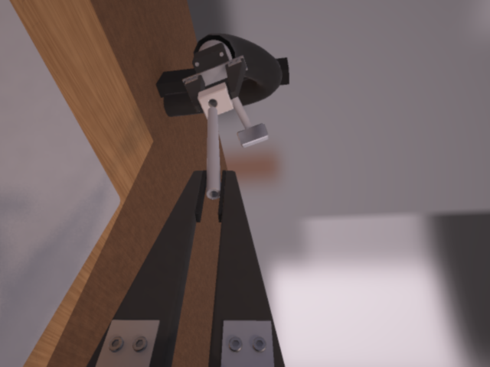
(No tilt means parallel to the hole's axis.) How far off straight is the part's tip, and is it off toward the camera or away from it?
4°, toward the camera
